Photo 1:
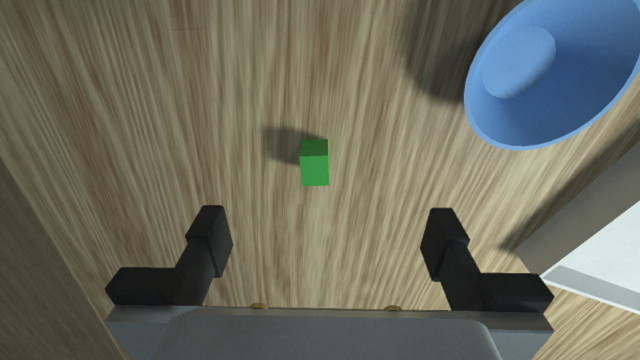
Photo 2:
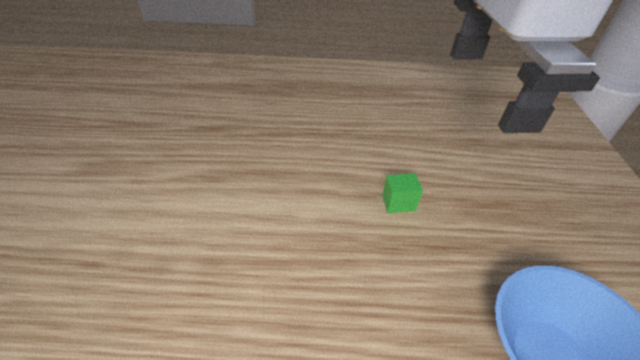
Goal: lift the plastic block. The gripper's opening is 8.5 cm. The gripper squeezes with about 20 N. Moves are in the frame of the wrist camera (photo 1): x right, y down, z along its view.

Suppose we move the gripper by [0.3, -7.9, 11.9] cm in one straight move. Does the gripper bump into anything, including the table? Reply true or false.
true
